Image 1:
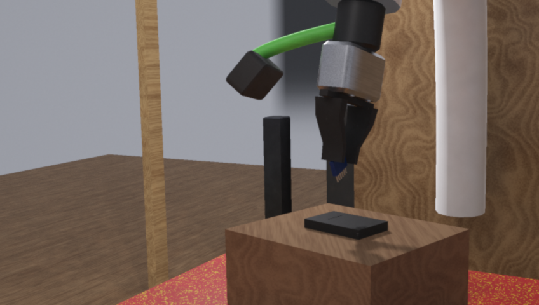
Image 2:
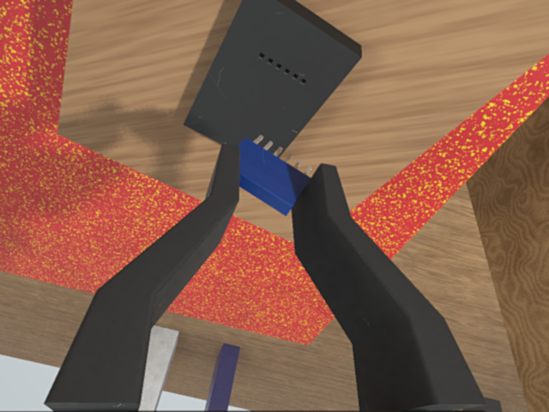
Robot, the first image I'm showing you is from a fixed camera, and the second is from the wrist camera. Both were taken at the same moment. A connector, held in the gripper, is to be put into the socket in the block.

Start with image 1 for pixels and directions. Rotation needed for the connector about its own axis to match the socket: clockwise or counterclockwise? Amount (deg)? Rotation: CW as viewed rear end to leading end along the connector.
clockwise, 11°
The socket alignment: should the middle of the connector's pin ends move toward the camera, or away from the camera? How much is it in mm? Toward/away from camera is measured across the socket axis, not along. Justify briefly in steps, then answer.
Image 1: leading end at (342, 177), socket at (335, 217)
Image 2: leading end at (285, 151), socket at (282, 69)
Let g be the gap along the axis, d the offset away from image 1's camera, and s the offset to the right in image 1
s ≈ 7.0 mm
In image 1 it looks 37.2 mm out along the axis: 0.97 g + 0.24 d = 37.2
In image 2 it looks 6.7 mm across the axis (right is positive): 0.93 d + 0.37 s = 6.7
Solving: g = 37.3 mm, d = 4.4 mm
Answer: toward, 4.4 mm
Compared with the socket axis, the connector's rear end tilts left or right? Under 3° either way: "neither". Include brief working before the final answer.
Leading end at (342, 177)
10 mm back along its center line: (339, 168)
If it were straight, that would be at (342, 167)
The difference has a component of 2.5 px left
At about 1.08 px/mm, that's 2.5 / 1.08 = 2.3 mm
Its rear end leans asin(2.3 / 10) = 13° that way, so its leading end points right
Answer: left
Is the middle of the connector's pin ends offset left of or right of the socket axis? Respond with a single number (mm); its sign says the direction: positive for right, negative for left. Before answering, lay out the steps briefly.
Leading end at (342, 177), socket at (335, 217)
Gap along the axis ≈ 37.2 mm
Pushed straight in, it lands at (342, 216)
Its miss has a component of 7.4 px right
Scale that way ≈ 1.07 px/mm
Offset = 7.4 / 1.07 = 6.9 mm
Answer: 6.9
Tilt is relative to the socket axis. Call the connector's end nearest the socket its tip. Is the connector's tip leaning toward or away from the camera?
It's leaning away from the camera.
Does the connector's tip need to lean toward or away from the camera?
It needs to lean toward the camera.
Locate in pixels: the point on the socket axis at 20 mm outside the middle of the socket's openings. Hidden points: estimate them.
(334, 196)
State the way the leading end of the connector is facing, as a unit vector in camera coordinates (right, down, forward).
[0.28, 0.89, 0.35]
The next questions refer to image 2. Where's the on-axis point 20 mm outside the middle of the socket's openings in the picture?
(275, 100)
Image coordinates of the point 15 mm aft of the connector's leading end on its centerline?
(264, 176)
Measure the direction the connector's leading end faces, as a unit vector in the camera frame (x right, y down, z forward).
[0.42, -0.55, 0.72]
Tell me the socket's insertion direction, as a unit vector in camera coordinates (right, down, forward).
[0.15, -0.75, 0.64]
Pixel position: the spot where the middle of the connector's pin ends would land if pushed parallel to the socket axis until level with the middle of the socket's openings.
(297, 85)
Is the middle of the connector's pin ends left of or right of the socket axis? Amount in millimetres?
right, 6.5 mm
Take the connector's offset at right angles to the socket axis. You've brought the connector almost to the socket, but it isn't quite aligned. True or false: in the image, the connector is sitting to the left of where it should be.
False
